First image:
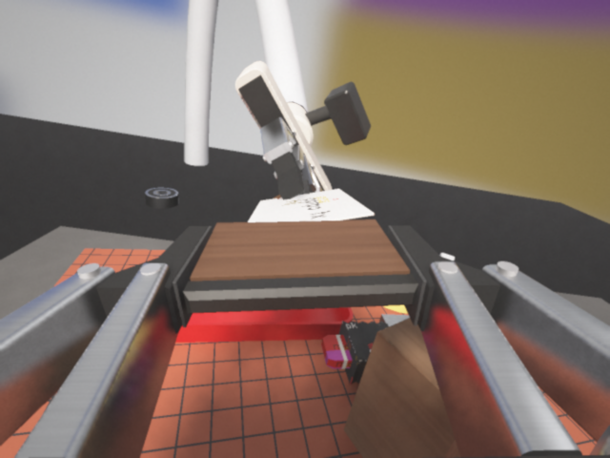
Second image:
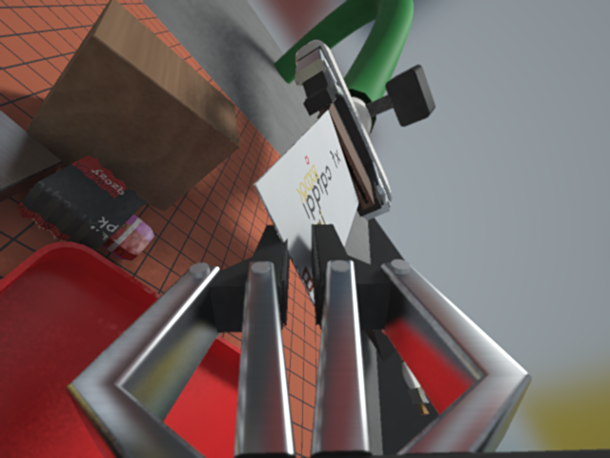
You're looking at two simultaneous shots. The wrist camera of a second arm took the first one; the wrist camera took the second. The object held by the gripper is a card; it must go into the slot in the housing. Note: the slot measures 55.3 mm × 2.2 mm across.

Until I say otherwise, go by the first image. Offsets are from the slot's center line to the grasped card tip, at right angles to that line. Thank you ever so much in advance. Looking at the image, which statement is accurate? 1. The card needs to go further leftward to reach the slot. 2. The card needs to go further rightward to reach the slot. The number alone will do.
1
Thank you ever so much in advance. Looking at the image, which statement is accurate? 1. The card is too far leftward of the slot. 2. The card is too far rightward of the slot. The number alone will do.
2
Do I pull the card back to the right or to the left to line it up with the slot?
left
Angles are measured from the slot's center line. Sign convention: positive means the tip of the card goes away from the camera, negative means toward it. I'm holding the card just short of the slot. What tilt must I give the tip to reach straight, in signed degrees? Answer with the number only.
11
